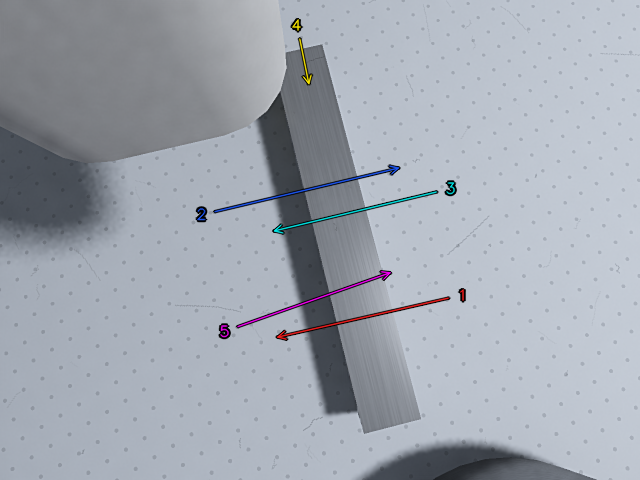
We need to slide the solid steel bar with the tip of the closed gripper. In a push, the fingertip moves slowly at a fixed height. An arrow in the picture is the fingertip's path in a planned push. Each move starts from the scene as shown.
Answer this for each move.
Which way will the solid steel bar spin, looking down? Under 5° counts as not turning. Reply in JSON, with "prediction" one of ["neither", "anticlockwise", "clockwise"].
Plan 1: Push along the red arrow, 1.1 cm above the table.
{"prediction": "clockwise"}
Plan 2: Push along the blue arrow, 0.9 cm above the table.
{"prediction": "clockwise"}
